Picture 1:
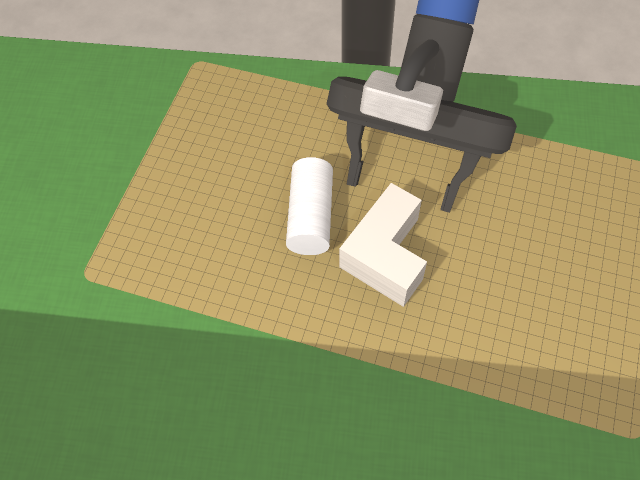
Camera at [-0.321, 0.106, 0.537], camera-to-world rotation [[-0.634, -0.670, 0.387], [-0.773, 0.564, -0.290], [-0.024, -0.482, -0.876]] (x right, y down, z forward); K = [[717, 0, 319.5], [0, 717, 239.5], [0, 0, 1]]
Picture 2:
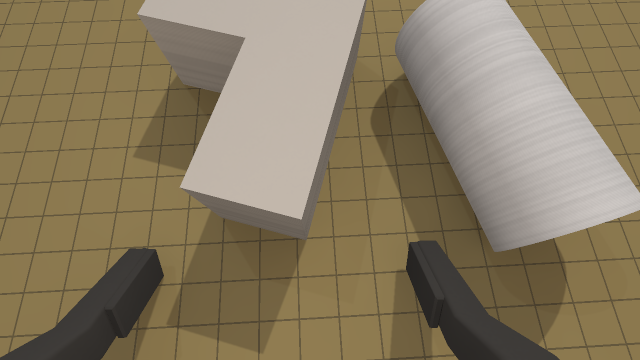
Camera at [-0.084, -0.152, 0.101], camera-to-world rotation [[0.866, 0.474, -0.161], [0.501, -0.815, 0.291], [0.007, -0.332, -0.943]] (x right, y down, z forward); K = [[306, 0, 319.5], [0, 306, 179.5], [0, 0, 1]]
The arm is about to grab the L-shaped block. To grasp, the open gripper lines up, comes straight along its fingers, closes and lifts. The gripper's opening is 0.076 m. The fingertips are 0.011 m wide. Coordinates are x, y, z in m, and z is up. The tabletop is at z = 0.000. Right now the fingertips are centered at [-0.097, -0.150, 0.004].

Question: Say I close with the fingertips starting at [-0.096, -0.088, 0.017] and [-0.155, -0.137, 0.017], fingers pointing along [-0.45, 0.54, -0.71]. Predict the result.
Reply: It's held firmly, and lifts cleanly.
